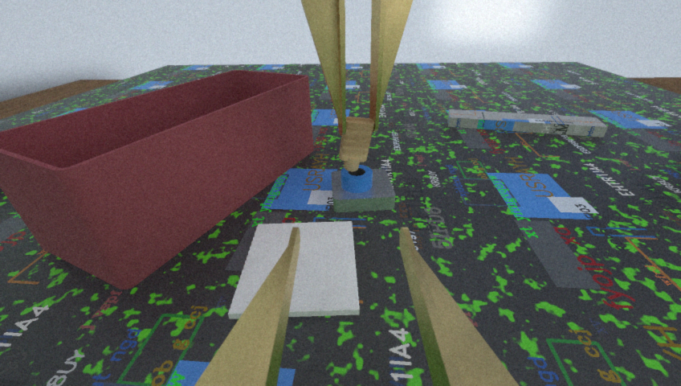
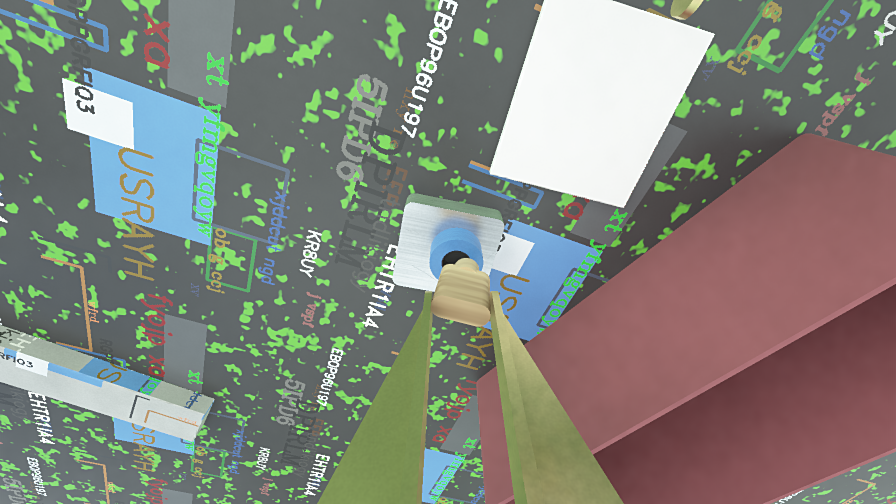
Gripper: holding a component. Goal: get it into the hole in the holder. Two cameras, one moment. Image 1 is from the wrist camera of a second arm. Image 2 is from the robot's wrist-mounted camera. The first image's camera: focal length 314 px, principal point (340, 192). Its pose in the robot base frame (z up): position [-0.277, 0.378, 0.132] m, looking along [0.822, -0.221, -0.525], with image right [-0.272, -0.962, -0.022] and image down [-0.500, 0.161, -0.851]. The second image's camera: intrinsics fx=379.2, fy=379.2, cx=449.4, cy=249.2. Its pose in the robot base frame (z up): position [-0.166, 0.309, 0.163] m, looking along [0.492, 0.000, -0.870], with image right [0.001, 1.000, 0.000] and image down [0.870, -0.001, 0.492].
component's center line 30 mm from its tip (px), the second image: (461, 300)

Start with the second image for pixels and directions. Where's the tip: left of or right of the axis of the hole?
right

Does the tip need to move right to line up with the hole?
no
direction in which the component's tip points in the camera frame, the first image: [-0.12, 0.75, 0.65]
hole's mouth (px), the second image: (456, 263)
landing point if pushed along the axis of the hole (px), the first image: (351, 172)

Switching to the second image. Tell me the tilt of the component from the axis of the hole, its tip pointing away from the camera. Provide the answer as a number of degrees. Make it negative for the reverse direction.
11.6

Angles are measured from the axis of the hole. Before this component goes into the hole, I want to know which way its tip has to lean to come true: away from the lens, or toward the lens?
Toward the lens
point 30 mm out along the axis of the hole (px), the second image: (457, 306)
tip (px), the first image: (351, 167)
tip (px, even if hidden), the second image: (466, 269)
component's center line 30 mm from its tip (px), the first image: (357, 131)

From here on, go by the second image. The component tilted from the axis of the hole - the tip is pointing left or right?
right

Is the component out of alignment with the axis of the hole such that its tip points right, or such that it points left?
right
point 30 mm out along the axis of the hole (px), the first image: (356, 133)
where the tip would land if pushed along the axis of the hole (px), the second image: (466, 264)
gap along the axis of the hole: 4 mm
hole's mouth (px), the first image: (356, 171)
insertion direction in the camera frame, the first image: [0.02, 0.85, 0.52]
